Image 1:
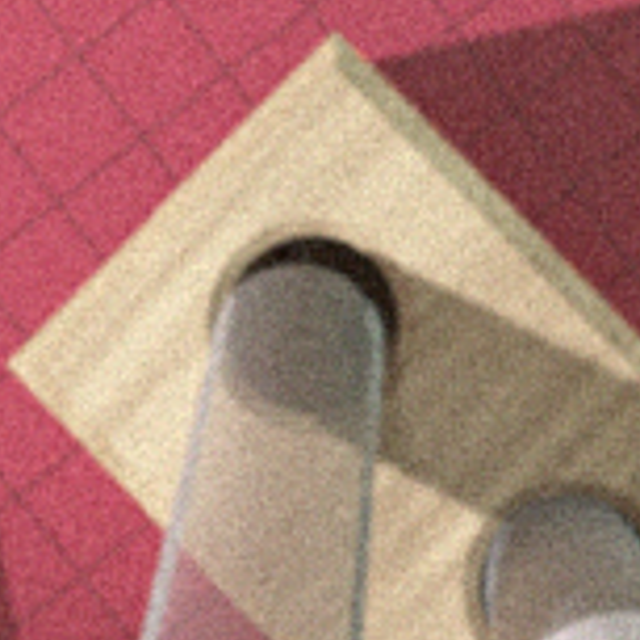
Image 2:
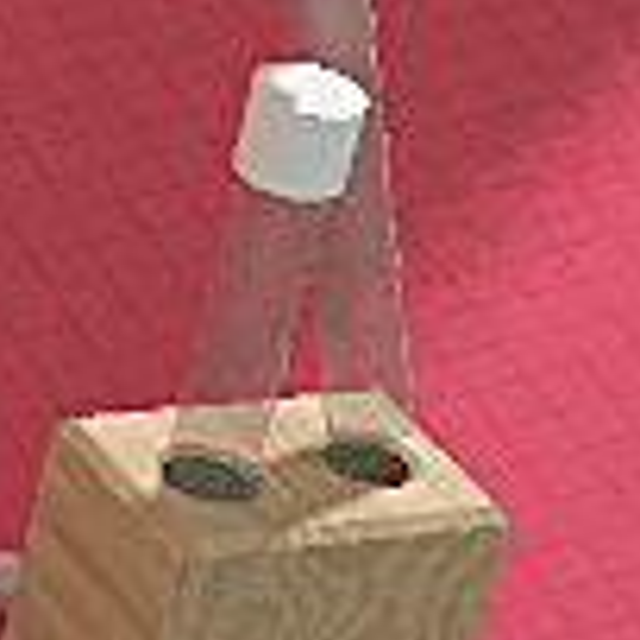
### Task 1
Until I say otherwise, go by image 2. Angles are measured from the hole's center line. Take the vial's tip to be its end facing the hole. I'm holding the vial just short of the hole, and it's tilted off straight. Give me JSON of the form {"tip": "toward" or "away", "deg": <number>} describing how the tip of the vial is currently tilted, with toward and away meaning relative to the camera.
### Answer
{"tip": "toward", "deg": 2.9}
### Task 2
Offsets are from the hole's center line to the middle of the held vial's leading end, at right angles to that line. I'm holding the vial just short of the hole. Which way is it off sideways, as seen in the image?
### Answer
Left.
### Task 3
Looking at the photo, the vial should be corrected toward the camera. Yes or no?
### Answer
Yes
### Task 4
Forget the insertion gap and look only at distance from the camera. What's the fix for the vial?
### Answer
Move it toward the camera.
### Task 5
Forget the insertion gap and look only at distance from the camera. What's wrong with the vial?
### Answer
Too far from the camera.
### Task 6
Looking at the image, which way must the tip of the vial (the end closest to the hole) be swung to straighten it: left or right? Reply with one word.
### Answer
left
